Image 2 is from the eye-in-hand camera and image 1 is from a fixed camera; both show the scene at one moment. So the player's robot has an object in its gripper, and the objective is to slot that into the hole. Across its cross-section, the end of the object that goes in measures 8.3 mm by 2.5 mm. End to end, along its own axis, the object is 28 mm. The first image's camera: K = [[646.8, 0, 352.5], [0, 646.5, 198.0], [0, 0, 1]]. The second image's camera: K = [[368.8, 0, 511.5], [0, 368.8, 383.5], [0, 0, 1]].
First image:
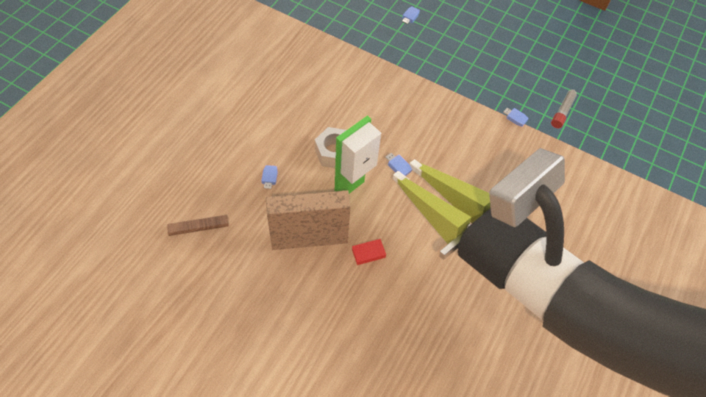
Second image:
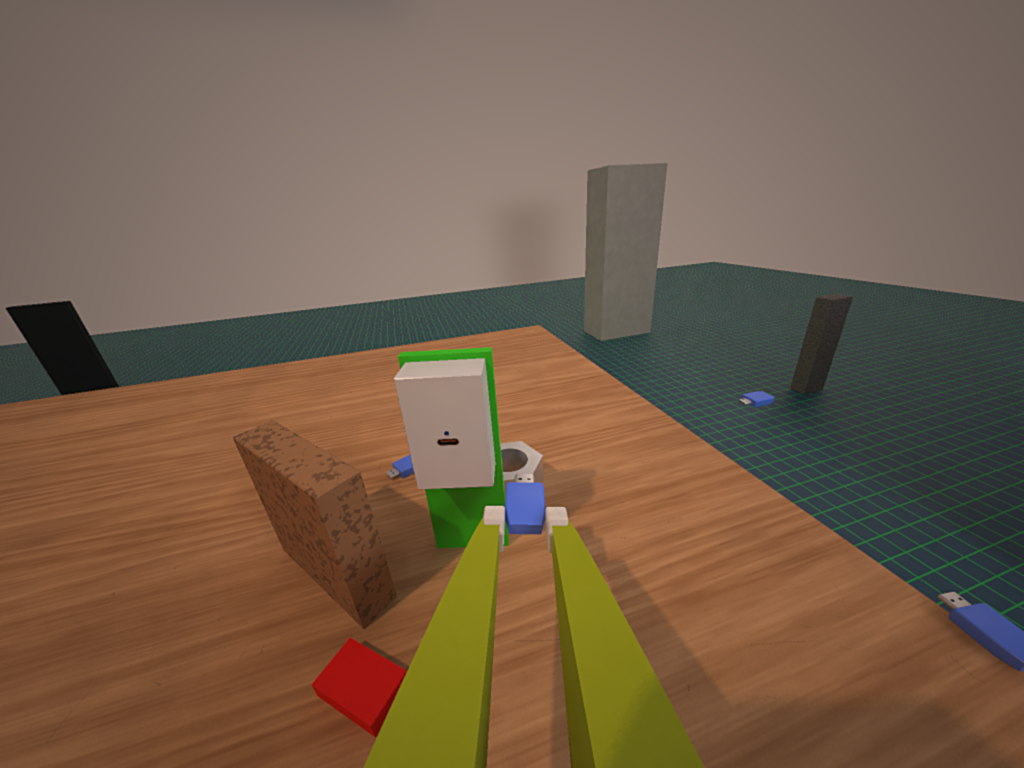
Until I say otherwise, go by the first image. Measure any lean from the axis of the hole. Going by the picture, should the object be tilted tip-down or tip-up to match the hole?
tip-down
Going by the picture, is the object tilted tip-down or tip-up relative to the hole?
tip-up
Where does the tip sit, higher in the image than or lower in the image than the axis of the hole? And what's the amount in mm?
higher, 18.8 mm
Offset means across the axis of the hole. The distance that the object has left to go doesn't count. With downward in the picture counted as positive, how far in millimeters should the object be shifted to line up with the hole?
+18.8 mm
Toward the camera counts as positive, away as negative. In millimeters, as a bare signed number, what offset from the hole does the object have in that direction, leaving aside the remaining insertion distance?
-30.0
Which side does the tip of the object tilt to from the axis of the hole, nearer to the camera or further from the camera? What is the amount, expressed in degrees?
nearer, 3°
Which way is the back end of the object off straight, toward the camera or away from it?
Away from the camera, by 3°.
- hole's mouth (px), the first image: (366, 160)
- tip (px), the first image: (388, 154)
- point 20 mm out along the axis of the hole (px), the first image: (380, 174)
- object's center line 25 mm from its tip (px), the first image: (405, 171)
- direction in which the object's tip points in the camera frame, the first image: [-0.66, -0.69, 0.29]
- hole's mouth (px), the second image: (448, 442)
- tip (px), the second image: (524, 475)
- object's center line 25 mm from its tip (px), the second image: (525, 523)
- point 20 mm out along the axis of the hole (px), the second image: (438, 473)
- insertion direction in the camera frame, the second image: [0.01, -0.42, 0.91]
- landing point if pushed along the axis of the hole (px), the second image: (524, 473)
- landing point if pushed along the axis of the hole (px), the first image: (387, 154)
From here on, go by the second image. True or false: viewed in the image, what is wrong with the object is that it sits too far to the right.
True
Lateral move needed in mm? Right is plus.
-33.3 mm
